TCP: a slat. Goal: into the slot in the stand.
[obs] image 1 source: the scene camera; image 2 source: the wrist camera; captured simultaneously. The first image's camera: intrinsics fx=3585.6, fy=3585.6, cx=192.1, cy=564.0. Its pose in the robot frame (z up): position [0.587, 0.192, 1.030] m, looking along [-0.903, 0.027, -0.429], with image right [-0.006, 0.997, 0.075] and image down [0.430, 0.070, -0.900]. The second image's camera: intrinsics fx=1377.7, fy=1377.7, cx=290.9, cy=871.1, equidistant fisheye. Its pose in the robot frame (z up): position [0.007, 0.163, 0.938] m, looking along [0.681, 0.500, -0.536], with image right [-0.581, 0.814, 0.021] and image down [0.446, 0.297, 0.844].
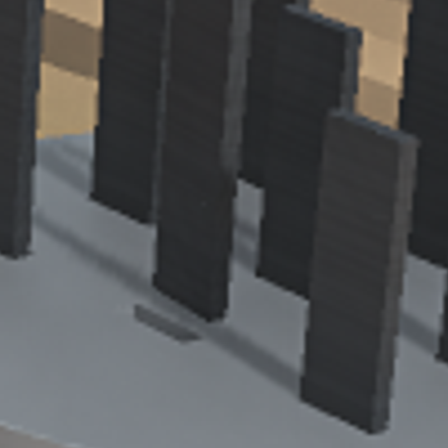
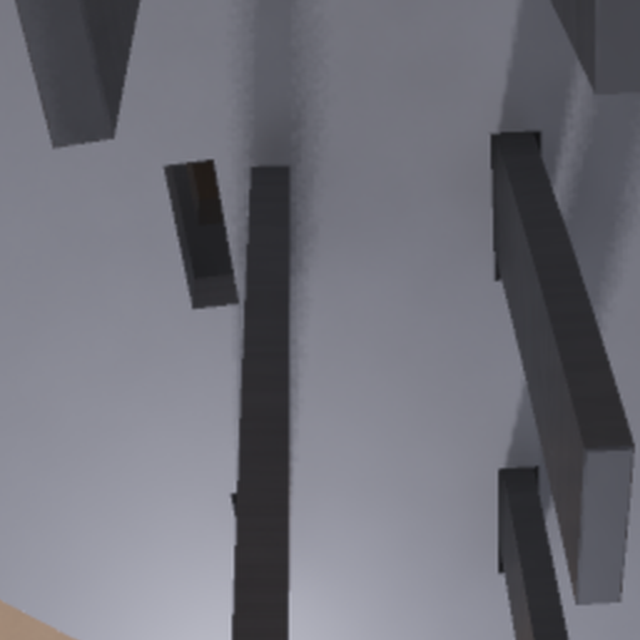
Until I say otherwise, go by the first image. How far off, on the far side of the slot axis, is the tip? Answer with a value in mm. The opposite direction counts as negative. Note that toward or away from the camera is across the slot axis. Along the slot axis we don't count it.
4.7

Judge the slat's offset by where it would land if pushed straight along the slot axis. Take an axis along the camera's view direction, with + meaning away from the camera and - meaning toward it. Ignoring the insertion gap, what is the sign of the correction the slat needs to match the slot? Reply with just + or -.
-

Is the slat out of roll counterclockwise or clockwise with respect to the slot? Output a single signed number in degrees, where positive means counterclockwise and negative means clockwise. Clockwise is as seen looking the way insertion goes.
-6.6

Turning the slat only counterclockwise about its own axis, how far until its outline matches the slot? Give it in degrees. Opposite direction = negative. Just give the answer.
6.6

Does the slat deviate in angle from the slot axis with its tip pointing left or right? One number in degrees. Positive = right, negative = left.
0.2
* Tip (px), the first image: (189, 303)
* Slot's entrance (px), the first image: (158, 323)
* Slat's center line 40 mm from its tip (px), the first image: (207, 60)
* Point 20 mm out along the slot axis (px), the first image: (168, 202)
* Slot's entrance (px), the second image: (202, 236)
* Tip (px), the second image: (271, 235)
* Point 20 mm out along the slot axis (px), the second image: (196, 359)
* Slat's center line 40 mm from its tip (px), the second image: (265, 532)
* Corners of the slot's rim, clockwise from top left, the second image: (163, 165), (213, 158), (239, 304), (192, 309)
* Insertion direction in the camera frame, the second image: [-0.02, -0.84, 0.54]
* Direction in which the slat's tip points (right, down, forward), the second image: [0.00, -0.86, 0.52]
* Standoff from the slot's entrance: 1.8 mm
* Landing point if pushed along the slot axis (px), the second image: (270, 225)
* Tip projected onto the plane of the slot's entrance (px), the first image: (188, 314)

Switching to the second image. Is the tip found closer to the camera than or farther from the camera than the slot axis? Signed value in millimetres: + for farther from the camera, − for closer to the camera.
-1.4
